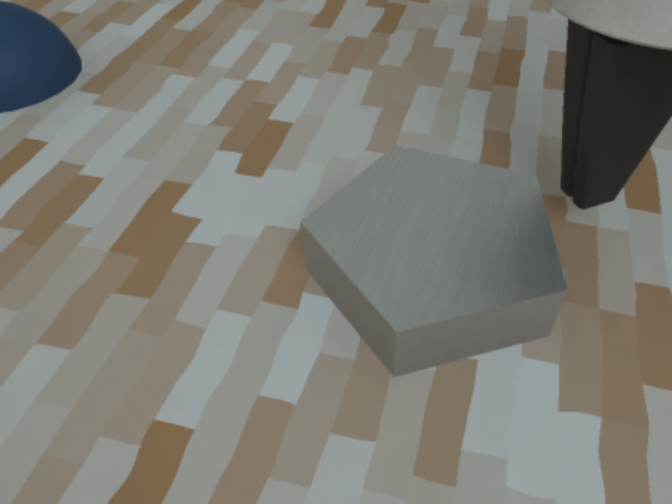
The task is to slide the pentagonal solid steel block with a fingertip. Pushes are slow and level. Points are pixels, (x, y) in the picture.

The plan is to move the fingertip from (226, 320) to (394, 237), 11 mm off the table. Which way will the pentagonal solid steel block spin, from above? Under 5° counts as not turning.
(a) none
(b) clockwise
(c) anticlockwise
b
